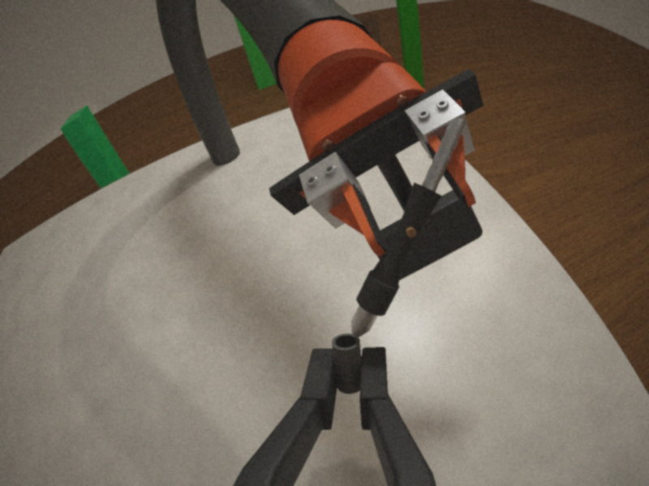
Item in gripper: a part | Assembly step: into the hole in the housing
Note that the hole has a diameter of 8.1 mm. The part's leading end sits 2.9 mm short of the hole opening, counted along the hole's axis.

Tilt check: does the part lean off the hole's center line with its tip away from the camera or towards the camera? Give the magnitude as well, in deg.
4.8° towards
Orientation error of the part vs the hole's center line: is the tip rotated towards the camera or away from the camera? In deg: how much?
4.8° towards
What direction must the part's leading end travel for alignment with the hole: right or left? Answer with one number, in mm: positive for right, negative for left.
-4.0
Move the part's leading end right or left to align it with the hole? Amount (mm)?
4.0 mm left
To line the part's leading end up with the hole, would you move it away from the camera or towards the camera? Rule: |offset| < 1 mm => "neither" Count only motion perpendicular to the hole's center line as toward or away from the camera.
neither
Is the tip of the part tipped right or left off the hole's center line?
Left
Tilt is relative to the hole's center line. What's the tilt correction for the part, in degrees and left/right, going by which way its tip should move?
28.8° right
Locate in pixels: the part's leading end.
(356, 333)
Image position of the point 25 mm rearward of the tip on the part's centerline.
(386, 274)
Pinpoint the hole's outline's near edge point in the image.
(346, 347)
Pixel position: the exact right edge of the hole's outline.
(356, 340)
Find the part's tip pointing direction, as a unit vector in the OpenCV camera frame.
[-0.39, 0.88, 0.26]
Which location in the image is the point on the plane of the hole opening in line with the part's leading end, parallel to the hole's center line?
(356, 340)
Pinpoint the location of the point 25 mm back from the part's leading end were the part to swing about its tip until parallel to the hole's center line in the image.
(351, 271)
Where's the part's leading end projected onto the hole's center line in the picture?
(345, 335)
